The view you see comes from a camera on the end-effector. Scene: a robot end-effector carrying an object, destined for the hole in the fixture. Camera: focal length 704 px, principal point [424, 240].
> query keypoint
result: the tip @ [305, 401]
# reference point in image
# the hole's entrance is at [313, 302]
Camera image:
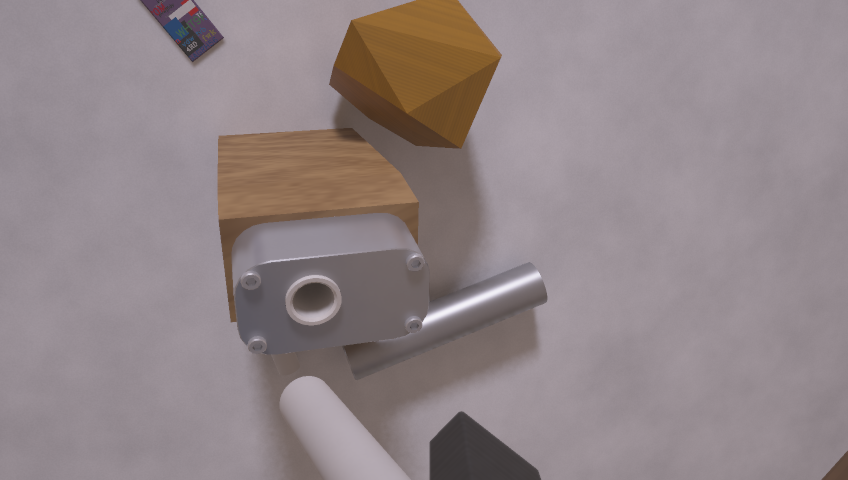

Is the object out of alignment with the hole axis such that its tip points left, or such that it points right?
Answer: Left
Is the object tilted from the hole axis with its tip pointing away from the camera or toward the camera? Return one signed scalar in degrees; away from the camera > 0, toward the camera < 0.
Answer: 17
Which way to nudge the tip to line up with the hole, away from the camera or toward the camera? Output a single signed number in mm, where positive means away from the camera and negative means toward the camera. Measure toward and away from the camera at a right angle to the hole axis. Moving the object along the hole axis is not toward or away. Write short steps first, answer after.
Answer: Tip at [305, 401], hole at [313, 302]
Gap along the axis ≈ 56.6 mm
Pushed straight in, it lands at [283, 280]
Its miss has a component of 28.1 px toward the camera
Scale that way ≈ 2.75 px/mm
Offset = 28.1 / 2.75 = 10.2 mm
So: 10.2
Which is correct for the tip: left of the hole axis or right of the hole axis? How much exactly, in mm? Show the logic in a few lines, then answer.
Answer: Tip at [305, 401], hole at [313, 302]
Gap along the axis ≈ 56.6 mm
Pushed straight in, it lands at [283, 280]
Its miss has a component of 25.3 px left
Scale that way ≈ 3.3 px/mm
Offset = 25.3 / 3.3 = 7.7 mm
So: Left, 7.7 mm
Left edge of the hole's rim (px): [293, 306]
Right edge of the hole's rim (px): [334, 297]
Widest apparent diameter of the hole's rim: 42 px
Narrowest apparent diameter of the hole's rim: 35 px
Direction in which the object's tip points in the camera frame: [-0.41, -0.14, 0.90]
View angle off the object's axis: 26 deg
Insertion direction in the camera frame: [-0.26, -0.46, 0.85]
